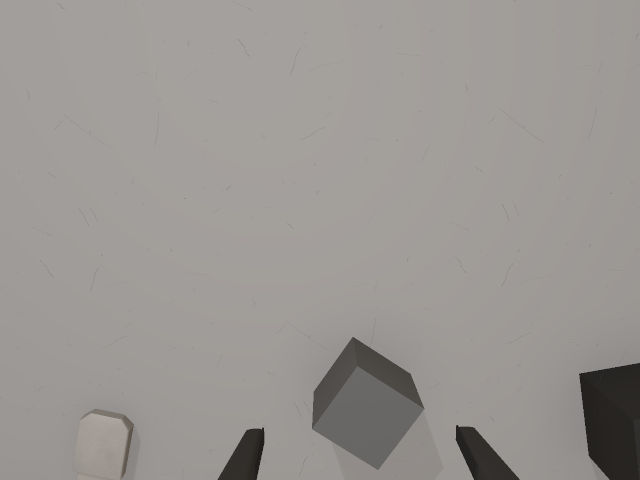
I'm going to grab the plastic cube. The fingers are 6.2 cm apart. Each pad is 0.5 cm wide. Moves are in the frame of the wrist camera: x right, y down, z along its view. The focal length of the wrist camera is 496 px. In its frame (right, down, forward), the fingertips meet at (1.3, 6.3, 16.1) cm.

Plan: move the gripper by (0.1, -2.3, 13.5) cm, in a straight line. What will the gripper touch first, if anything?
Nothing
